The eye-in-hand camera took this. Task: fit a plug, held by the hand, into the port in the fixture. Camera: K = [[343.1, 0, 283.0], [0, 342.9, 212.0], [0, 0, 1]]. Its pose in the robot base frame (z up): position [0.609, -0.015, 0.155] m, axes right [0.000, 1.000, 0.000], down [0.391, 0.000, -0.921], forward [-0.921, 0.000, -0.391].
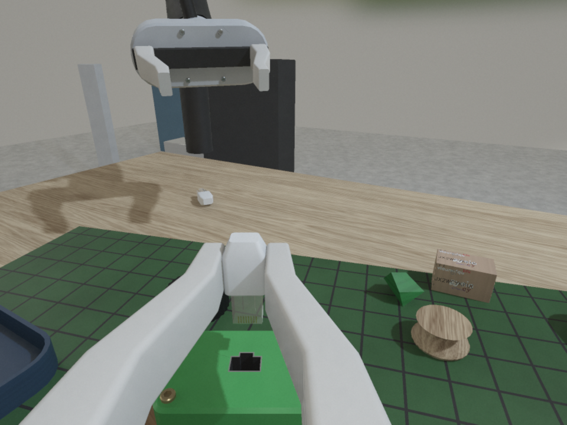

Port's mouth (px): (245, 363)
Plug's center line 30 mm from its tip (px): (245, 253)
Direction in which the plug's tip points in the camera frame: [0.00, 0.92, 0.39]
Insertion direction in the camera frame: [0.00, 0.92, 0.39]
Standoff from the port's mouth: 16.8 mm
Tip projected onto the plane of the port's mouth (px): (249, 350)
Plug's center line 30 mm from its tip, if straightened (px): (245, 253)
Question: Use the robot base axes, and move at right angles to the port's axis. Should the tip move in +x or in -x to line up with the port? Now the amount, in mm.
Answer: +x, 7.3 mm
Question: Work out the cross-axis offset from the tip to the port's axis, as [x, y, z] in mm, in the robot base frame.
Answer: [7.3, -1.2, 0.0]
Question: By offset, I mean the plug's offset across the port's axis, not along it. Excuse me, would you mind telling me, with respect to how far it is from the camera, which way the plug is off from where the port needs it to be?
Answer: Too far from the camera
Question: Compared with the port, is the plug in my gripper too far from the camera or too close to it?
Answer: It's too far from the camera.
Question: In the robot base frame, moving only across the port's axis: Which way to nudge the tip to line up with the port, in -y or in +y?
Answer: -y
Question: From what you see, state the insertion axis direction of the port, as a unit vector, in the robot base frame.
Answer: [0.00, 0.00, -1.00]
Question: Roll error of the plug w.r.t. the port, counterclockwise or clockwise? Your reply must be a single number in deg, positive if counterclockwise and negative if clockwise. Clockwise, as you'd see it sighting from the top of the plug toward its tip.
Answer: 0
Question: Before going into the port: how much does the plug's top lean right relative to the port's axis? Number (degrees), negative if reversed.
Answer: 0
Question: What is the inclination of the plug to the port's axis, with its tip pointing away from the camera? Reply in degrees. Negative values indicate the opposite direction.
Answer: 0
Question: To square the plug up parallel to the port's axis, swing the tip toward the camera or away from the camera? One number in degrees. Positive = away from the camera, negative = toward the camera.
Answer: 0
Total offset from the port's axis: 7.4 mm
